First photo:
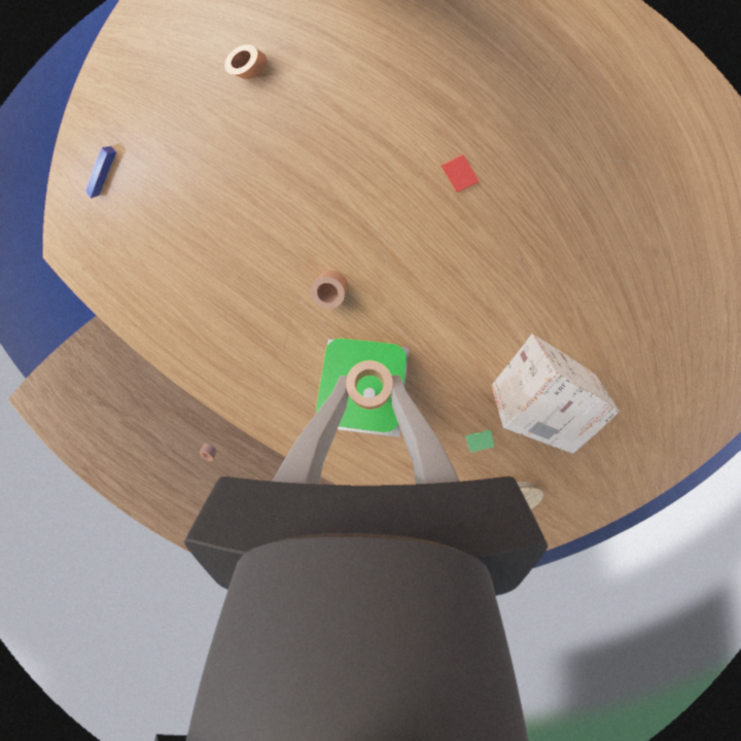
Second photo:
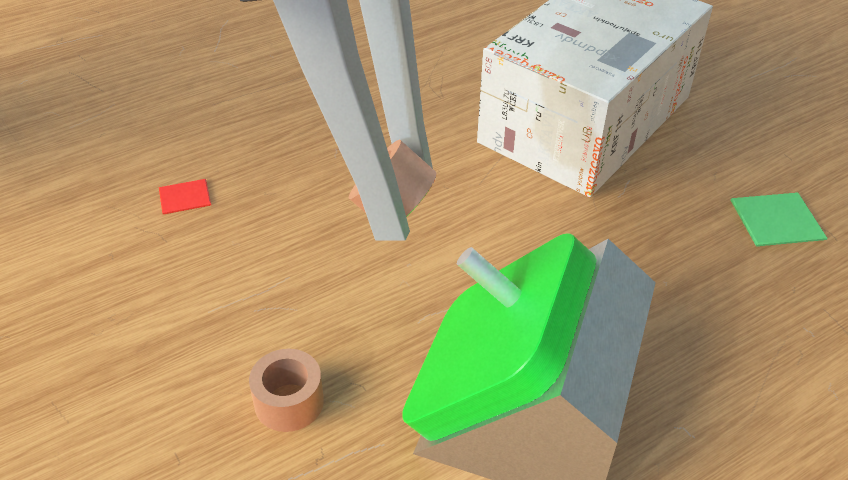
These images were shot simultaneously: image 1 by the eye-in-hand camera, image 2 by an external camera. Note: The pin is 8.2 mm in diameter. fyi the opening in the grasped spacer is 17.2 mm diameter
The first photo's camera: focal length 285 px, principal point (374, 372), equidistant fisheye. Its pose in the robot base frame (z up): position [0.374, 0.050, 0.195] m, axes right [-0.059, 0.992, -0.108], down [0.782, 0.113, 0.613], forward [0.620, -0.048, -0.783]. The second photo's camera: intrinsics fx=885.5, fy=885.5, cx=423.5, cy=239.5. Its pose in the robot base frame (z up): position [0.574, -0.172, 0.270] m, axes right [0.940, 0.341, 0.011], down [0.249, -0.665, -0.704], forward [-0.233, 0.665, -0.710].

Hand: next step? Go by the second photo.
It's lined up and straight, so guide it straight on.
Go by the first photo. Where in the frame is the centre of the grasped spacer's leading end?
(370, 388)
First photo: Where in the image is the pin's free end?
(369, 393)
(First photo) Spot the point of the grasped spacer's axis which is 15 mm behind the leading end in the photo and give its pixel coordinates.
(369, 383)
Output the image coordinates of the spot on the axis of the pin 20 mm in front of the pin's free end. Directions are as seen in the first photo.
(368, 388)
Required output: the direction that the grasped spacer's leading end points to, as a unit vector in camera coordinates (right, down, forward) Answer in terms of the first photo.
[0.01, 0.24, 0.97]
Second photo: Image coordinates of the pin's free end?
(464, 256)
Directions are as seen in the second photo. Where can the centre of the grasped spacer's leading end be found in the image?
(410, 200)
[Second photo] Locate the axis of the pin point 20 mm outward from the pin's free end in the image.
(423, 220)
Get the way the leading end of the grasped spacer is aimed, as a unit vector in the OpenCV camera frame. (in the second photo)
[0.73, 0.63, 0.25]
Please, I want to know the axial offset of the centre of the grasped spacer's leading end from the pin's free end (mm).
27.9 mm
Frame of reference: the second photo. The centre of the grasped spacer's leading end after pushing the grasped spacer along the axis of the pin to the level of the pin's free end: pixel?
(468, 251)
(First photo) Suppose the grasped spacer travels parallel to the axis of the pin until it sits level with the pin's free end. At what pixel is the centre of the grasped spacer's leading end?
(371, 395)
